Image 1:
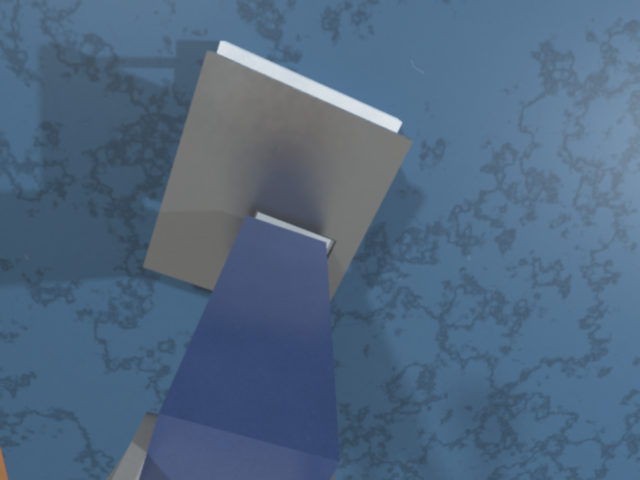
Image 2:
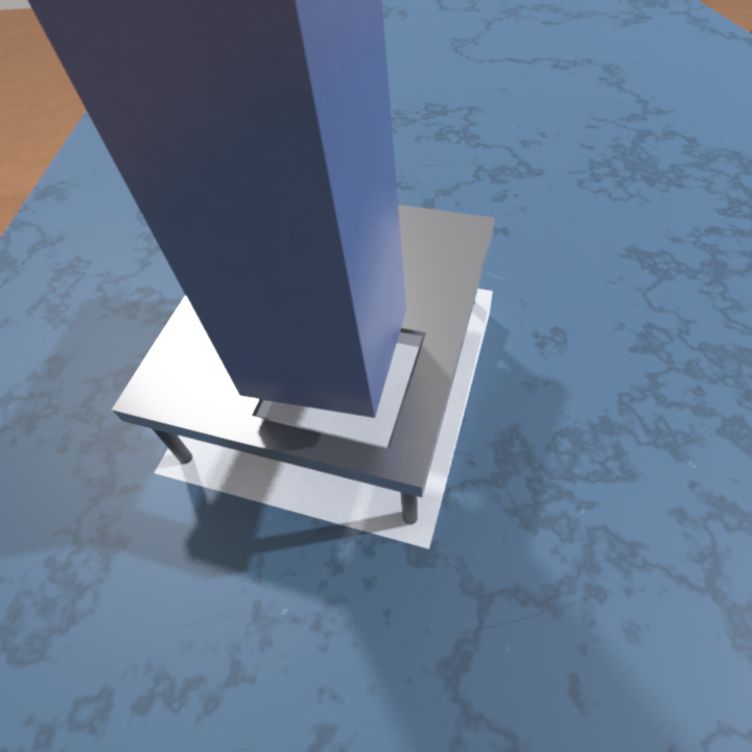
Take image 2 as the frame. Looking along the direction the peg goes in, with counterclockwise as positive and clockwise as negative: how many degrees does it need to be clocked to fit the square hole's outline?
-3°
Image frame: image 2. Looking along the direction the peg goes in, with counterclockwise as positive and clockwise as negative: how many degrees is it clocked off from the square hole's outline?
3°
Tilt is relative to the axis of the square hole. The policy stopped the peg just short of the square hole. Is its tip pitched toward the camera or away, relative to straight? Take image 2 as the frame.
Its tip is pitched toward the camera.
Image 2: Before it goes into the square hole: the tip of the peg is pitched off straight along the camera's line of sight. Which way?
Toward the lens
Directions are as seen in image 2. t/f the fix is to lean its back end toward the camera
true
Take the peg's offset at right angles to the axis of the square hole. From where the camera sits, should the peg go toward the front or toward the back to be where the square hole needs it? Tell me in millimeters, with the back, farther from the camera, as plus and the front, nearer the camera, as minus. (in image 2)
-2.9 mm
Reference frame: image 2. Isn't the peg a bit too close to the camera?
No
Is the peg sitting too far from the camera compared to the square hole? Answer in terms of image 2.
Yes
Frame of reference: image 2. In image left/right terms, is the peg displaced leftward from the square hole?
Yes
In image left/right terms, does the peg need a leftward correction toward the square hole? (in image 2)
No
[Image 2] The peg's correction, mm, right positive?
3.0 mm
